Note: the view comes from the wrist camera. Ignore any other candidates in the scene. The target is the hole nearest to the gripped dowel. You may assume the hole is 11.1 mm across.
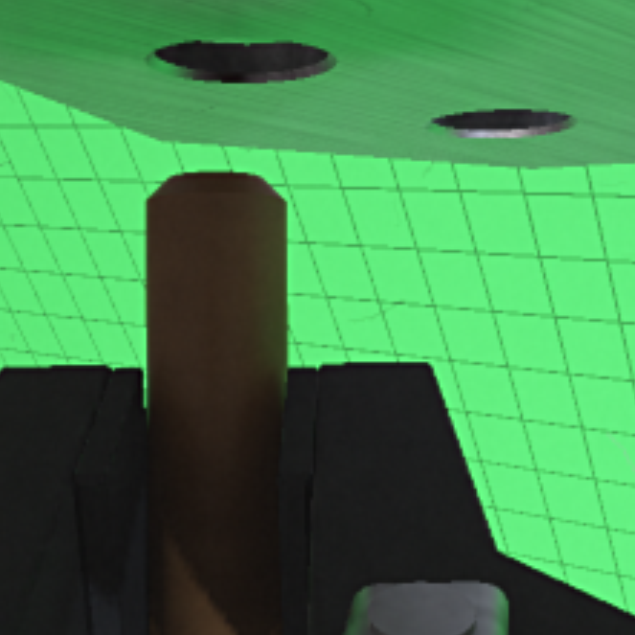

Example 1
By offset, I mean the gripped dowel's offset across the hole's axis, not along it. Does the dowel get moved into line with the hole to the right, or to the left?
right
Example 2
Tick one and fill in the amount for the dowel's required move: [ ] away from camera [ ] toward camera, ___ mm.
Toward camera, 4.4 mm
